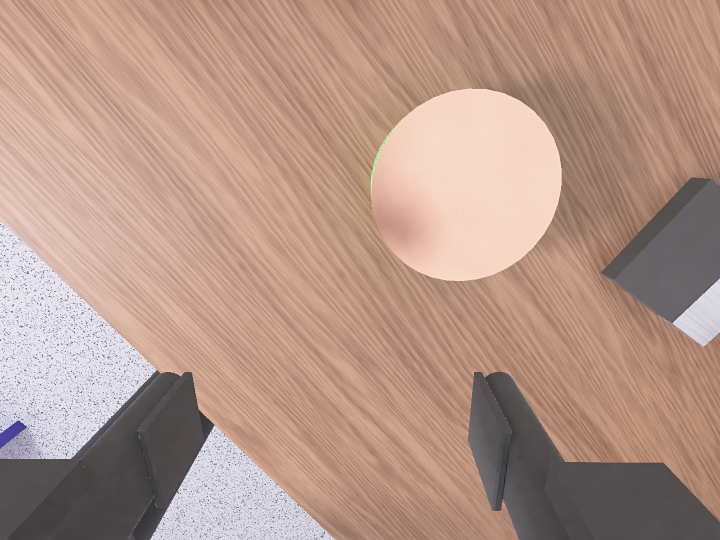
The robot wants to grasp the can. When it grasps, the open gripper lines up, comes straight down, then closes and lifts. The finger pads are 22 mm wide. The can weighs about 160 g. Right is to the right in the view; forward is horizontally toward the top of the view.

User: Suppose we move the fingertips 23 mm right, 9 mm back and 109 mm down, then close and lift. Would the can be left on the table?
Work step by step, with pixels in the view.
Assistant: Open fingertips: (327, 291) and (458, 290)
Their height above the table: 13 mm
Way in: clear.
Between the pads: nothing. They close 2 mm to the side of it.
Answer: Yes.

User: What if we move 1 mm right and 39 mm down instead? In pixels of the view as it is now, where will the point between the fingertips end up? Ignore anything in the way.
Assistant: (344, 336)

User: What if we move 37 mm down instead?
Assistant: (342, 338)
